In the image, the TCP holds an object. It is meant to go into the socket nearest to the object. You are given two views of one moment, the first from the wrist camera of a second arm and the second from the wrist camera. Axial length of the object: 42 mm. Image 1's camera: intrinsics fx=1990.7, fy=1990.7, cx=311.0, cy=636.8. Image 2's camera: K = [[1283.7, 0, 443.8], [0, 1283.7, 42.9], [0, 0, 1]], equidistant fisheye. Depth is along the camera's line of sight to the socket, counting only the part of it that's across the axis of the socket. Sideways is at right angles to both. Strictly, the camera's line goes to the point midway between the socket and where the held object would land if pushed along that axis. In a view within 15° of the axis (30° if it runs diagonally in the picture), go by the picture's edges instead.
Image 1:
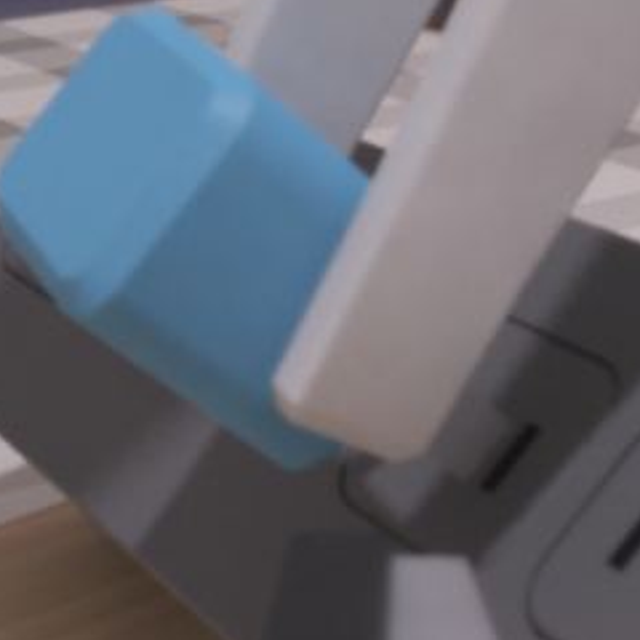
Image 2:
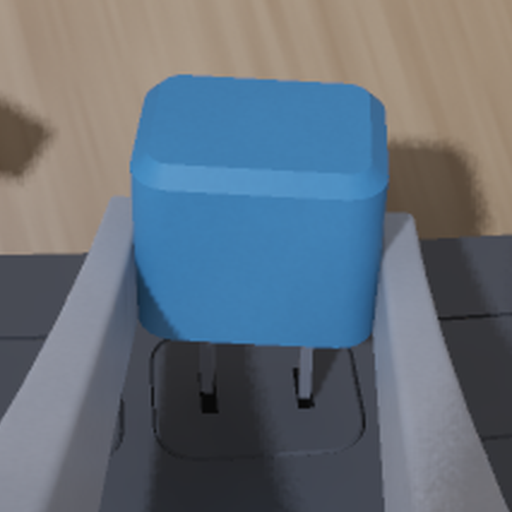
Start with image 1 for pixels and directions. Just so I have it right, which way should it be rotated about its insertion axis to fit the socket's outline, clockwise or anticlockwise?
Anticlockwise
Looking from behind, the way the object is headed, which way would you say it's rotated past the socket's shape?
Clockwise.
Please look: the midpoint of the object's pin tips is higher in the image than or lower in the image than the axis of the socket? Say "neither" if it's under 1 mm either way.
neither
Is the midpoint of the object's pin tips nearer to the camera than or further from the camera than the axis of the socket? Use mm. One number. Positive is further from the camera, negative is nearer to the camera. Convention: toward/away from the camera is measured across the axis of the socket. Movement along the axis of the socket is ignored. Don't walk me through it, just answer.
0.0
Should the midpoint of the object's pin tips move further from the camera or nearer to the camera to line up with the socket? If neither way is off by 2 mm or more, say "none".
none
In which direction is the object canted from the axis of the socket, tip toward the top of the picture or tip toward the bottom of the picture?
Up
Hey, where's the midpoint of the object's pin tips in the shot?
[454, 420]
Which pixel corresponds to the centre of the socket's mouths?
[471, 435]
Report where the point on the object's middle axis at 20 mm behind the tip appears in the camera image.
[295, 296]
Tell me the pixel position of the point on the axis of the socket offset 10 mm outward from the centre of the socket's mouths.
[400, 370]
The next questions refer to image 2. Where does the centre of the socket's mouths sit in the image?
[255, 390]
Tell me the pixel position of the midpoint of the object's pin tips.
[256, 379]
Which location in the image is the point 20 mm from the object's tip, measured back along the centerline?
[258, 266]
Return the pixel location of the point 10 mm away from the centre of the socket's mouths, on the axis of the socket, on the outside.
[257, 341]
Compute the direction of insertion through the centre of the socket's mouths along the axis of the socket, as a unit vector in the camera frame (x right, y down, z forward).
[-0.12, 0.81, 0.57]
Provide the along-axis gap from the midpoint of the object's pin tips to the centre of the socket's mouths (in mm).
2.4
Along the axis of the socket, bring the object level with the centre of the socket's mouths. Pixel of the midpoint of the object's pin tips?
[256, 390]
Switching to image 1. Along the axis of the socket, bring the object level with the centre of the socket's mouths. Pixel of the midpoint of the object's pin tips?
[471, 435]
